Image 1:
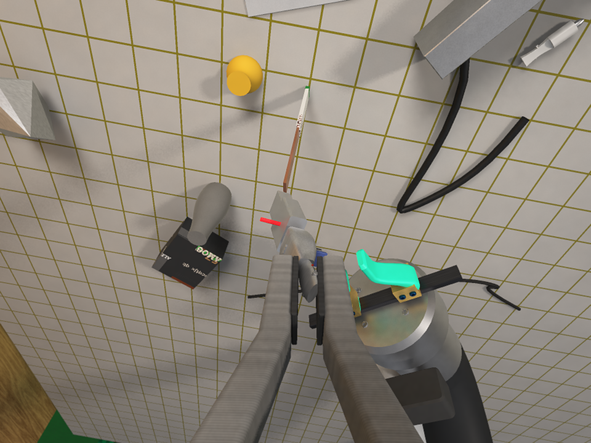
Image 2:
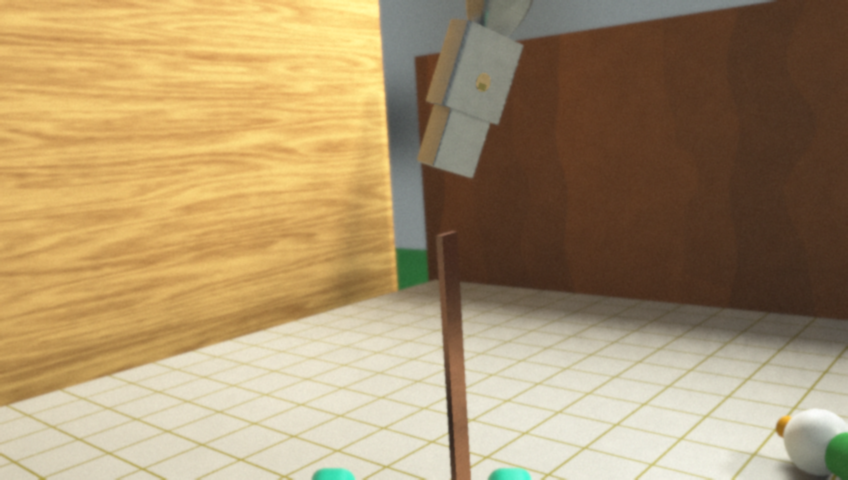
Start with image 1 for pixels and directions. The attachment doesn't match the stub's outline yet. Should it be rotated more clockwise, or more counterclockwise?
It should be rotated more counterclockwise.
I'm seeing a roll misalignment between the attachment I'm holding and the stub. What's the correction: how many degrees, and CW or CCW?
21.9° CCW
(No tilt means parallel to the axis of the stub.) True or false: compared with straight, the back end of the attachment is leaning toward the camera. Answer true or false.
true
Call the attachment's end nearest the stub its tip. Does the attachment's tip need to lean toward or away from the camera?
It needs to lean toward the camera.
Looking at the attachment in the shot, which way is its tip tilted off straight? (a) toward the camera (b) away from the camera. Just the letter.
b
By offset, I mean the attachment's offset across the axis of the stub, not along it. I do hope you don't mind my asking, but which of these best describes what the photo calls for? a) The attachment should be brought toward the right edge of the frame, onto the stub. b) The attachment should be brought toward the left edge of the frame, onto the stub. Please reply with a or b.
a
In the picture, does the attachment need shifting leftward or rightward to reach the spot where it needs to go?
It needs shifting rightward.
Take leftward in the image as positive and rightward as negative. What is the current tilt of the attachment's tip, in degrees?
14.3°
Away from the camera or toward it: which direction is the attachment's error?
Toward the camera.
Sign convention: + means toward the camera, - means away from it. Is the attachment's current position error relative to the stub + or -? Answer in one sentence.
The error is +.
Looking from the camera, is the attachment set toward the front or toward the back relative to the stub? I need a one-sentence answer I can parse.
It is set toward the front.
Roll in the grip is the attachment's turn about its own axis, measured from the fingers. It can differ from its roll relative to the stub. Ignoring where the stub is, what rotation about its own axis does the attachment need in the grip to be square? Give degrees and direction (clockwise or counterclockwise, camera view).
21.1° counterclockwise
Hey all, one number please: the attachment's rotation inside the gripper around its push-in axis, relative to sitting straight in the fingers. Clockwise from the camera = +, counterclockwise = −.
21.1°
